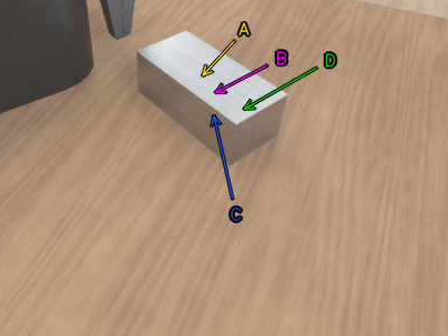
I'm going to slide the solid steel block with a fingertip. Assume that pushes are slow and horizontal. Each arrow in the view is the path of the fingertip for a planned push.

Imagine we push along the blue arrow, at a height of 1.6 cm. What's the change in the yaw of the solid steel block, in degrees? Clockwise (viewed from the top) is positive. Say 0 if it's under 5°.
-12
